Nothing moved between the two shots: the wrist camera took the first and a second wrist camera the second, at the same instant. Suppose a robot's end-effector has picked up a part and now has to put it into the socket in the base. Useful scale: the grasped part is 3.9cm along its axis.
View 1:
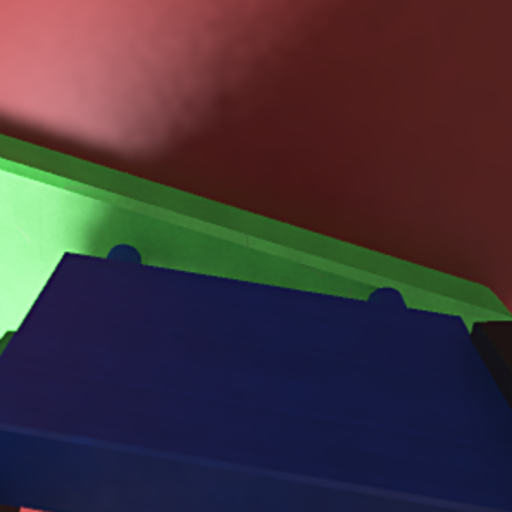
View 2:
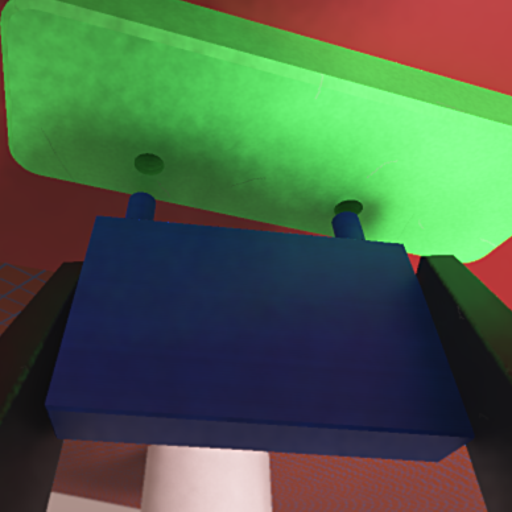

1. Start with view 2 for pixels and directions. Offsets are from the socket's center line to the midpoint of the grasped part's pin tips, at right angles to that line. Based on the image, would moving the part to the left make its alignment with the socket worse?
Yes
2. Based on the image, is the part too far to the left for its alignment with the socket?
Yes
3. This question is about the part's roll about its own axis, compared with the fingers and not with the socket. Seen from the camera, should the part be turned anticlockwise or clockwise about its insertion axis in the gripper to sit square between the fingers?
Anticlockwise
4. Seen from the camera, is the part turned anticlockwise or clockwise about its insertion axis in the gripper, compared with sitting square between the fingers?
Clockwise
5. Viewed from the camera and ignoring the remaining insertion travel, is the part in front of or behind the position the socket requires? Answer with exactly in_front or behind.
behind
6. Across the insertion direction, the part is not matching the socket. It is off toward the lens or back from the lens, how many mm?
Back from the lens, 4.4 mm.
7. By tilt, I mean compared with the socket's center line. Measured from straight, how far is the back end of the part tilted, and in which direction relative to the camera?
4°, toward the camera
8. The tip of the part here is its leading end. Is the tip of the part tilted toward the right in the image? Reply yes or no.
no
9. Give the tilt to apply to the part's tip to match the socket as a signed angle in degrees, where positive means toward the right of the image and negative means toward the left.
+2°
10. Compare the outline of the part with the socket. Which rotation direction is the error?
Counterclockwise
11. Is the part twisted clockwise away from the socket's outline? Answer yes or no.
No
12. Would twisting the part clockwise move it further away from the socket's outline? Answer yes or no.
No
